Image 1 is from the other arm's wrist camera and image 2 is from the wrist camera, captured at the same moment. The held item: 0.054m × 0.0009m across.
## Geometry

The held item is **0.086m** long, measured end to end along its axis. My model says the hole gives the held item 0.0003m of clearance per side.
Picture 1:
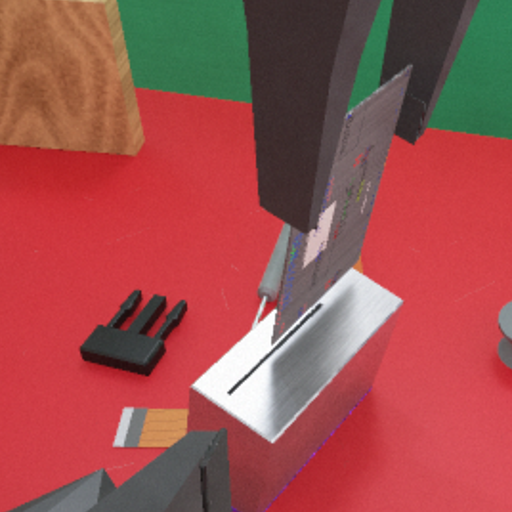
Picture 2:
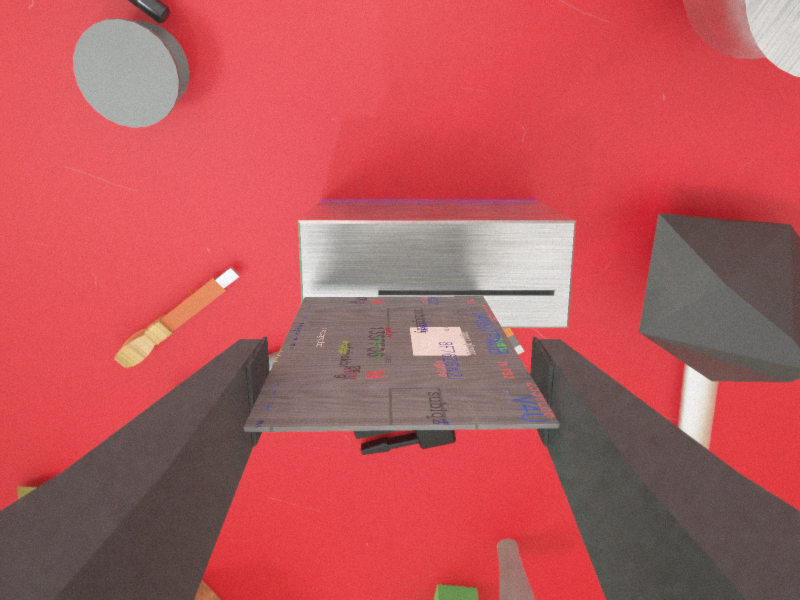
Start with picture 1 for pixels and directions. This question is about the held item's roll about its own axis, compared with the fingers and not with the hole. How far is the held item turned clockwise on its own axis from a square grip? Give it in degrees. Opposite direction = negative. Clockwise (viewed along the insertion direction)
0.0
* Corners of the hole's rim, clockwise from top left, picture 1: (227, 391), (318, 303), (322, 305), (231, 393)
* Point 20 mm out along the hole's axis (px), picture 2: (473, 311)
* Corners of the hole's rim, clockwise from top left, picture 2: (381, 290), (551, 290), (551, 295), (381, 295)
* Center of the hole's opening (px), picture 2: (466, 293)
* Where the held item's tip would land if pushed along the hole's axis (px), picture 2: (394, 293)
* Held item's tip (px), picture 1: (316, 301)
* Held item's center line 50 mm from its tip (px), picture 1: (340, 198)
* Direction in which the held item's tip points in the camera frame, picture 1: [-0.22, 0.57, 0.79]
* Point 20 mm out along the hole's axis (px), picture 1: (285, 308)
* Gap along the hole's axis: 5 mm
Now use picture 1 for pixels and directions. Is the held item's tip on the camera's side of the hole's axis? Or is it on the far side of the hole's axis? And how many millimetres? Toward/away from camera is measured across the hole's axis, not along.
Far side, 20 mm
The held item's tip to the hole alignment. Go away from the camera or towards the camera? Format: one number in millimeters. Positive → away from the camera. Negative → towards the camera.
-20
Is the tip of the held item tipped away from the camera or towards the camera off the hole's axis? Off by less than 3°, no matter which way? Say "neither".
neither
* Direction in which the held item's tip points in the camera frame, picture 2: [-0.03, -0.26, 0.96]
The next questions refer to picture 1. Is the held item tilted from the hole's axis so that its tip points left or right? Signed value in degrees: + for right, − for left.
0.7
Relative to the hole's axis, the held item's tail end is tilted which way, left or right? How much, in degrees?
Left, 0.7°
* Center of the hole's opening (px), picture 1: (277, 346)
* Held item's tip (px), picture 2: (394, 297)
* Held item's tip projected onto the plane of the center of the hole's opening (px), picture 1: (314, 310)
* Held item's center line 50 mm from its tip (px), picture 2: (397, 355)
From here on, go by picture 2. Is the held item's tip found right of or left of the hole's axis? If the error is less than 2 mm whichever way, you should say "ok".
Left
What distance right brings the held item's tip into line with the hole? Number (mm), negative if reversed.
22
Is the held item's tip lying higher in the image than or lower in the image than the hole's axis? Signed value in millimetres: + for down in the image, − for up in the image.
0
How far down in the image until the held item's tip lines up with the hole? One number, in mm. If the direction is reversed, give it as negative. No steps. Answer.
0
